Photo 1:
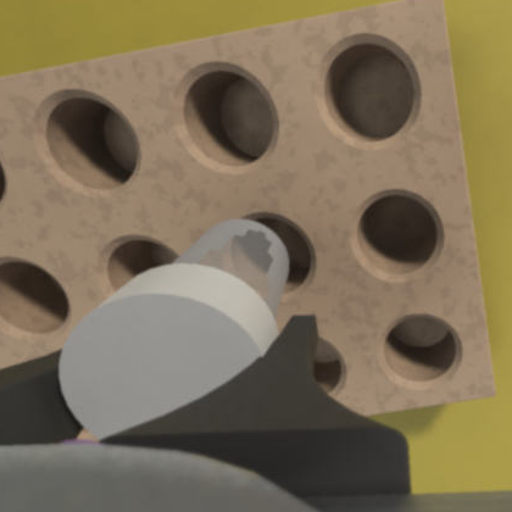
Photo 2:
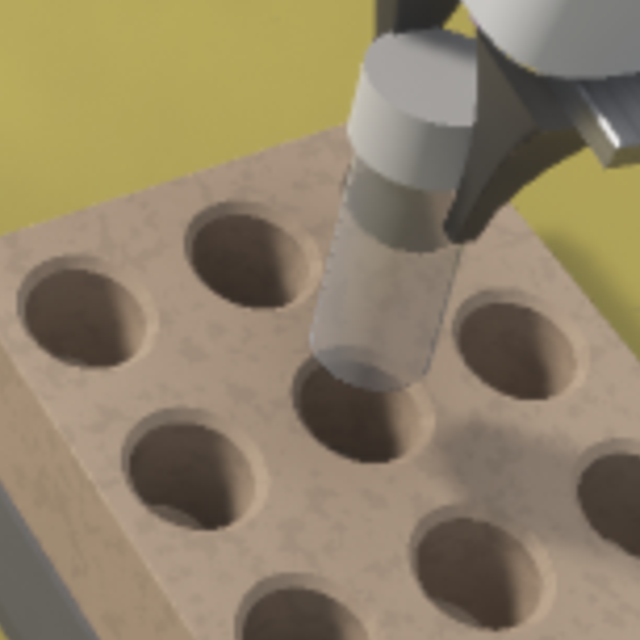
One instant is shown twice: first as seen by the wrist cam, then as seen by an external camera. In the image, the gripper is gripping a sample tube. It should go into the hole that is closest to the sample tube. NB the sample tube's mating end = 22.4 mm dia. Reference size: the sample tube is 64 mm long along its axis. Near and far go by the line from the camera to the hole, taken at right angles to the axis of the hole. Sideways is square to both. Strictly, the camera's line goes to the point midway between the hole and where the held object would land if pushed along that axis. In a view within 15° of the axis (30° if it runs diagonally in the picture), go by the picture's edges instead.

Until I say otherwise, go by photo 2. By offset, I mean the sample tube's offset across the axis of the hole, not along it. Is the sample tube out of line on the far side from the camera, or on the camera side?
On the camera side, 4 mm.

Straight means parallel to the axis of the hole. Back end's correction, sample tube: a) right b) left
a

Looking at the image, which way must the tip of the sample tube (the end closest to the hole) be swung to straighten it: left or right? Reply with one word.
left

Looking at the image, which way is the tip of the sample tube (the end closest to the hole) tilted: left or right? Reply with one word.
right

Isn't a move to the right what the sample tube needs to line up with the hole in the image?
Yes

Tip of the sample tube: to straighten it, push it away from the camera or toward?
Away

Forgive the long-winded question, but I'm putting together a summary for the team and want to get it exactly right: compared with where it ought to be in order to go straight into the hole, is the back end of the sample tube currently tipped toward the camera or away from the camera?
Away
